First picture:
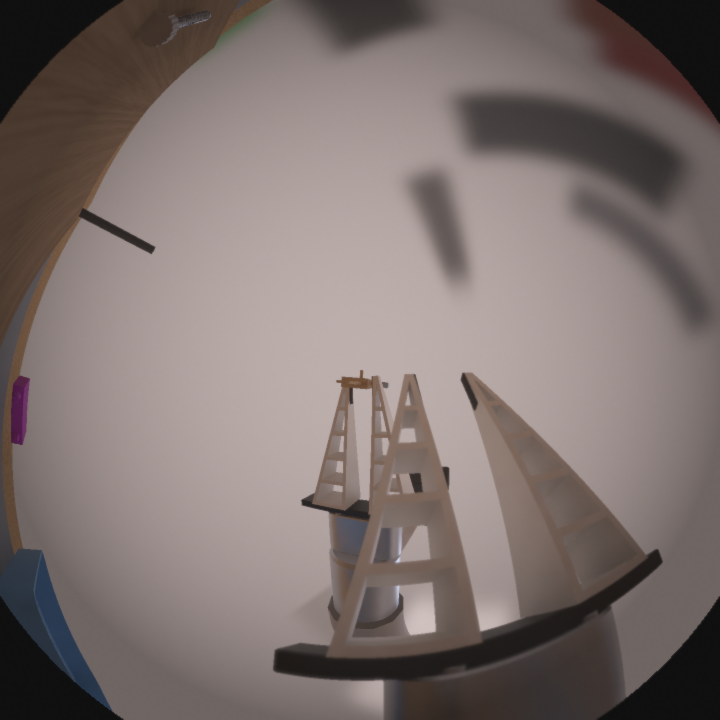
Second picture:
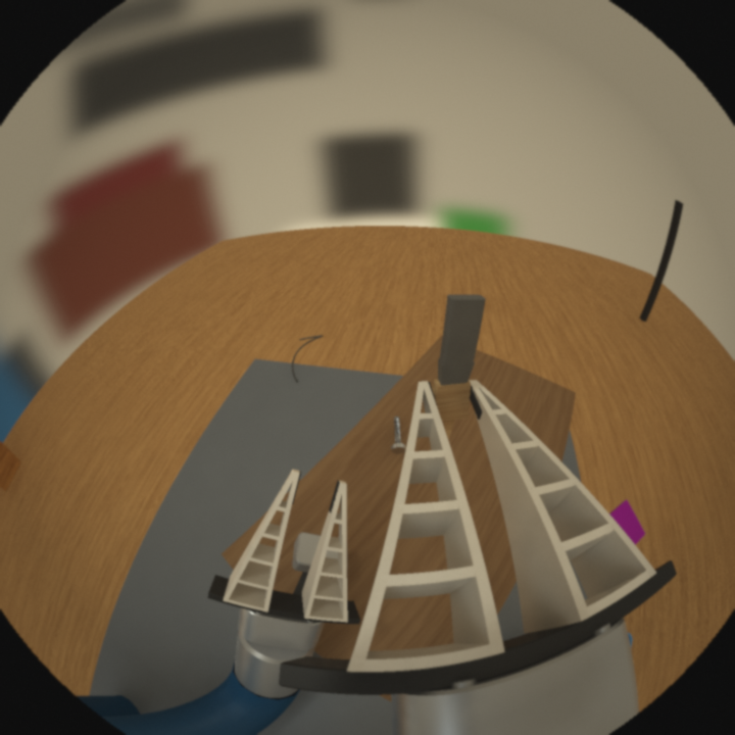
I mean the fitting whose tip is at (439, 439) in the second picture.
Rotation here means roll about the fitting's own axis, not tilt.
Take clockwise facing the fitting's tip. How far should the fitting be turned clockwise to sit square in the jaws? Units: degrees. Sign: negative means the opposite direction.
-6.5
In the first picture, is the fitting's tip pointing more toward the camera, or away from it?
toward
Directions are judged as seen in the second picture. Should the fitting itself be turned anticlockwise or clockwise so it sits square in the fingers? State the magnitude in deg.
clockwise, 6.5°
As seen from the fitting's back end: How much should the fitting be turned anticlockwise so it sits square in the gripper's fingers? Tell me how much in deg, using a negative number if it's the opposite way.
-6.5
